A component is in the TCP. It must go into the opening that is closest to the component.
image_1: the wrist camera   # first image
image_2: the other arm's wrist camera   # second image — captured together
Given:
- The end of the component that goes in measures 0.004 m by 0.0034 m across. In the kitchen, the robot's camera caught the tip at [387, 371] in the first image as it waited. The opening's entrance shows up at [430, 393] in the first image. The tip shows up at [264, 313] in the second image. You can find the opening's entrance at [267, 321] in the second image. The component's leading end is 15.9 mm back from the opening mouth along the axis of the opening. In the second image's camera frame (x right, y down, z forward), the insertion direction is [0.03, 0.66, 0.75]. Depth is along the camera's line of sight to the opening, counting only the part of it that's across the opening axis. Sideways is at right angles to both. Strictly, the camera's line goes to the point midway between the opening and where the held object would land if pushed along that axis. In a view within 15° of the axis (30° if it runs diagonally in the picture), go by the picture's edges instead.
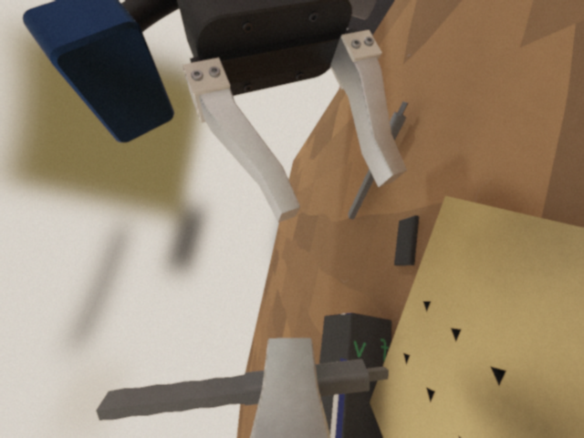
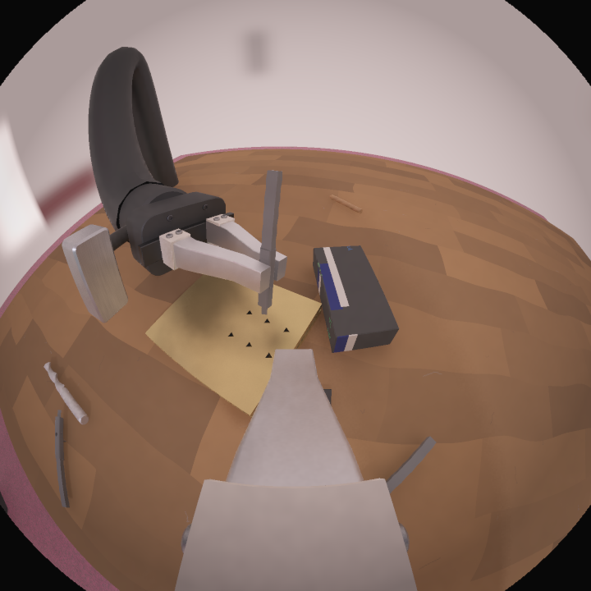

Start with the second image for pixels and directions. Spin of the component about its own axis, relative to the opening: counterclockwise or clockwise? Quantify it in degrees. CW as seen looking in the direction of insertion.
Can't tell exactly from this view: somewhere between 7° clockwise and 24° counterclockwise. A closer look or another angle would help.

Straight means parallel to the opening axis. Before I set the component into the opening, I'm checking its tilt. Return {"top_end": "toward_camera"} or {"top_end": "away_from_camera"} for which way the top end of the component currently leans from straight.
{"top_end": "away_from_camera"}

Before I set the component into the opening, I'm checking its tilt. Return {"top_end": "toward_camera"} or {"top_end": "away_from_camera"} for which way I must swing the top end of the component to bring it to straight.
{"top_end": "toward_camera"}

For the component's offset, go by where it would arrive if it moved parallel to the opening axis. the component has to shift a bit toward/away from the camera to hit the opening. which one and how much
away, 4.4 mm

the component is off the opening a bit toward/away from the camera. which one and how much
toward, 4.4 mm
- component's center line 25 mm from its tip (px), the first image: [313, 380]
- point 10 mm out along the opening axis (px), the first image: [403, 389]
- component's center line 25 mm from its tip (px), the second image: [266, 282]
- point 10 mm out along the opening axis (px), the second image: [265, 313]
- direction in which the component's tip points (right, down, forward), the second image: [-0.12, 0.83, 0.54]
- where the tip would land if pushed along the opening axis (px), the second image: [267, 326]
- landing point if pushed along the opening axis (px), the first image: [429, 378]
